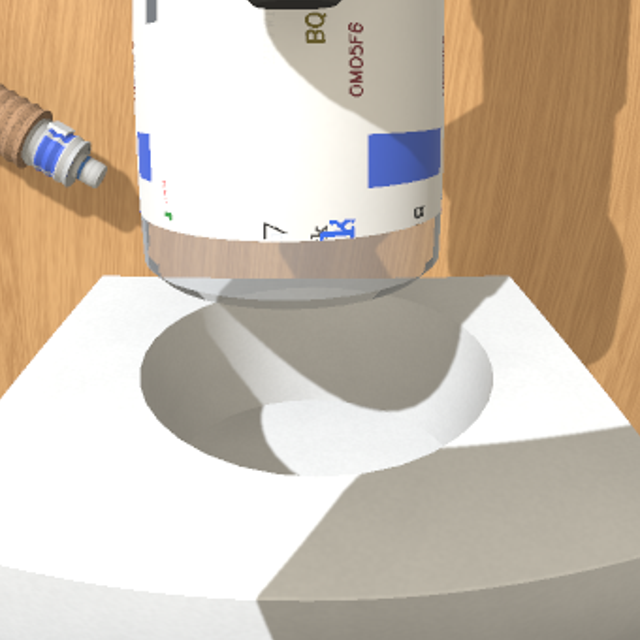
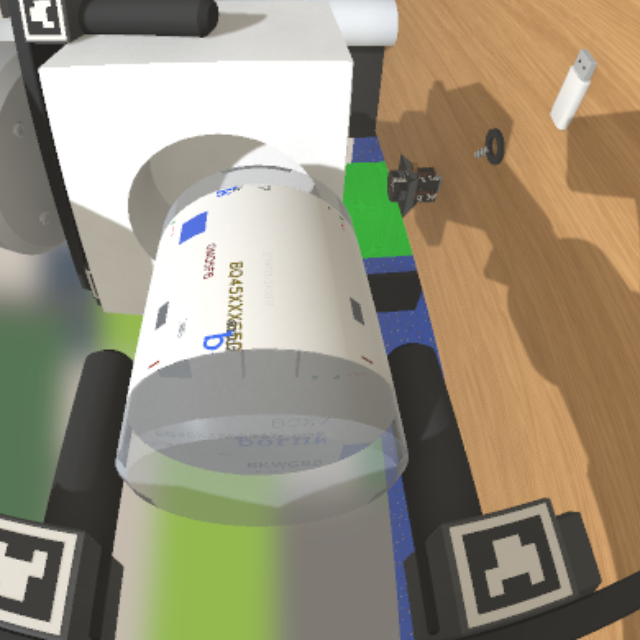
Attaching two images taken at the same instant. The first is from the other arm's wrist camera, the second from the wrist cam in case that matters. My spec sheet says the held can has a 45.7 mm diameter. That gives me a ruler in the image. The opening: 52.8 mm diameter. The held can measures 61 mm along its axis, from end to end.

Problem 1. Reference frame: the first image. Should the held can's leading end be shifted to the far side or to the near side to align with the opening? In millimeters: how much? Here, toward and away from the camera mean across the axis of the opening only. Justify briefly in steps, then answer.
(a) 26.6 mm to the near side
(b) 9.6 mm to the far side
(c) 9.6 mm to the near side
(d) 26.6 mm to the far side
The first image: leading end at (292, 258), opening at (316, 357)
The second image: leading end at (258, 241), opening at (224, 221)
Let g be the gap along the axis, d the offset away from the first image's camera, and s the offset to the right in the first image
s ≈ -3.8 mm
In the first image it looks 15.5 mm out along the axis: 0.86 g + 0.51 d + 0.01 s = 15.5
In the second image it looks 8.7 mm across the axis (right is positive): 0.98 d + 0.18 s = 8.7
Solving: g = 12.4 mm, d = 9.6 mm
So: c
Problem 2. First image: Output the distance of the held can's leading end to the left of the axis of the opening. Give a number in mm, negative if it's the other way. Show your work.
Leading end at (292, 258), opening at (316, 357)
Gap along the axis ≈ 12.4 mm
Pushed straight in, it lands at (292, 327)
Its miss has a component of 23.9 px left
Scale that way ≈ 6.34 px/mm
Offset = 23.9 / 6.34 = 3.8 mm
So: 3.8
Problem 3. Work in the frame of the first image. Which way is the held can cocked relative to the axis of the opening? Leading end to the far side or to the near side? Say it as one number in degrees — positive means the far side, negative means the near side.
-3
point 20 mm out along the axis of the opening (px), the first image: (317, 230)
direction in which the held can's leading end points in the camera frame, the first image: [0.01, 0.98, 0.21]
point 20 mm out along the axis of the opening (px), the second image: (216, 274)
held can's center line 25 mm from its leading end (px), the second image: (259, 321)
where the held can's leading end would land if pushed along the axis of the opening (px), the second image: (260, 210)
